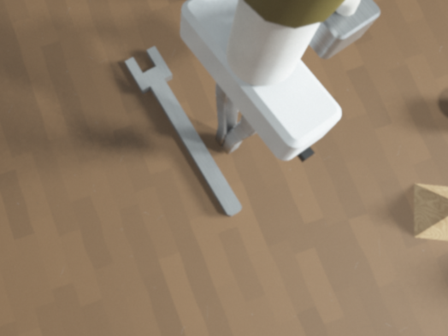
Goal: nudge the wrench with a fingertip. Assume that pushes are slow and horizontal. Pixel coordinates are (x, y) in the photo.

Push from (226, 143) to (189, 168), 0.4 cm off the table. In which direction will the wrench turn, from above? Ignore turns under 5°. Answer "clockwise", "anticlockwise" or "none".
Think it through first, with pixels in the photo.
In the photo, it goes mostly left.
The center of mass is at (181, 124).
The push's line passes below the center of mass.
Pushing left, below the center of mass, turns it clockwise.
Answer: clockwise
